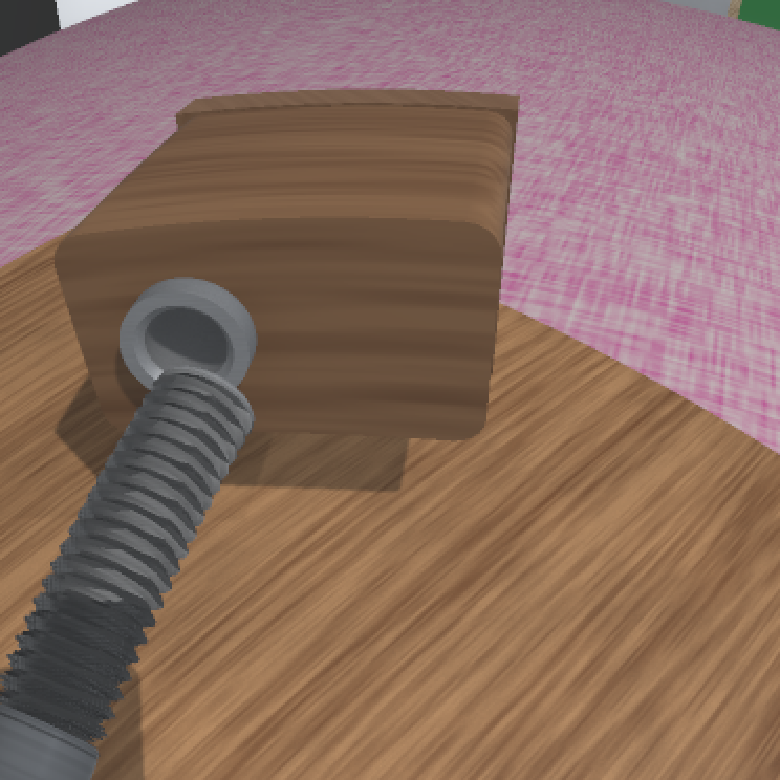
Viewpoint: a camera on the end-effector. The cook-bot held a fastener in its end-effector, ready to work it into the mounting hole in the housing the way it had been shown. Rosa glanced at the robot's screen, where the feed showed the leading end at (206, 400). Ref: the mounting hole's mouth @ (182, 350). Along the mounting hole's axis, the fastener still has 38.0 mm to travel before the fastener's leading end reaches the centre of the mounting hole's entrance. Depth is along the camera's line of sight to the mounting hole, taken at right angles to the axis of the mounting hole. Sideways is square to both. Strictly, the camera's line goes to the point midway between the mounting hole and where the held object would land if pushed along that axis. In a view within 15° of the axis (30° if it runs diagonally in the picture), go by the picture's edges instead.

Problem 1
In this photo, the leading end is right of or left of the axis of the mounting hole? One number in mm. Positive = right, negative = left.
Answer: 9.1

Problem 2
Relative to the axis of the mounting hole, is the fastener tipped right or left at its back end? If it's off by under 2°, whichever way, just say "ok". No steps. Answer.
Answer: left

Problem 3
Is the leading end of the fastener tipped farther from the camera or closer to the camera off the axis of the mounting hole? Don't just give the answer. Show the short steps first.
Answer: If it were straight, the fastener would be seen about 43° from end-on
It's seen about 60° from end-on
Its back end leans 60 - 43 = 17° farther from the camera, so its leading end points closer to the camera
Answer: closer

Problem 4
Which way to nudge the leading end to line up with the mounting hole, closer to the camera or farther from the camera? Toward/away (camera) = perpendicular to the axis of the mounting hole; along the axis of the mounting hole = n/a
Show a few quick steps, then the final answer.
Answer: Leading end at (206, 400), mounting hole at (182, 350)
Gap along the axis ≈ 38.0 mm
Pushed straight in, it lands at (261, 291)
Its miss has a component of 87.6 px closer to the camera
Scale that way ≈ 3.65 px/mm
Offset = 87.6 / 3.65 = 24.0 mm
Answer: farther

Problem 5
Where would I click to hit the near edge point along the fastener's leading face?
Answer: (219, 376)

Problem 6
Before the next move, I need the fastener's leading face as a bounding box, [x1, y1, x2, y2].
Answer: [161, 366, 252, 431]

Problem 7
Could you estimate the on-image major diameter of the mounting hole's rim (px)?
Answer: 86 px

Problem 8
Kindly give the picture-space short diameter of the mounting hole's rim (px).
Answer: 68 px

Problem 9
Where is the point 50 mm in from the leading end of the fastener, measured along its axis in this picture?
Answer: (73, 657)
